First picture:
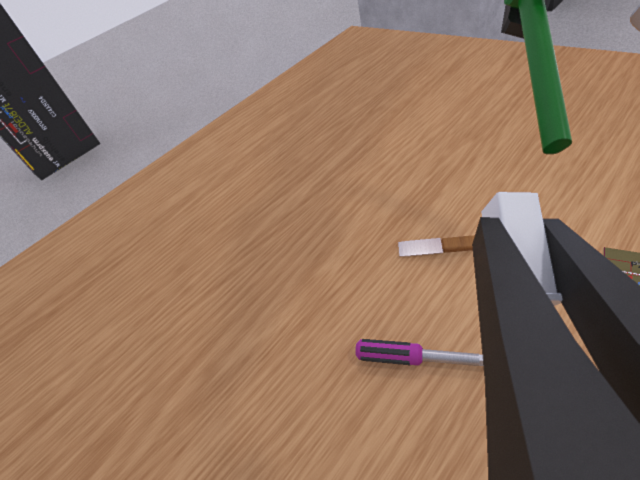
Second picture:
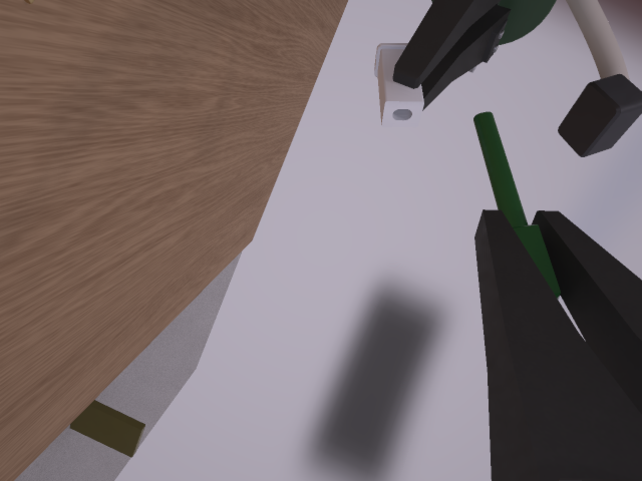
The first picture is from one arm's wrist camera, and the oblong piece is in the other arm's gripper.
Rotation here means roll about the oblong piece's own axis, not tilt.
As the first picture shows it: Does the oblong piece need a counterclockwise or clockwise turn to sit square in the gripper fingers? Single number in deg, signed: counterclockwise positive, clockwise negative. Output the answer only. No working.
+17
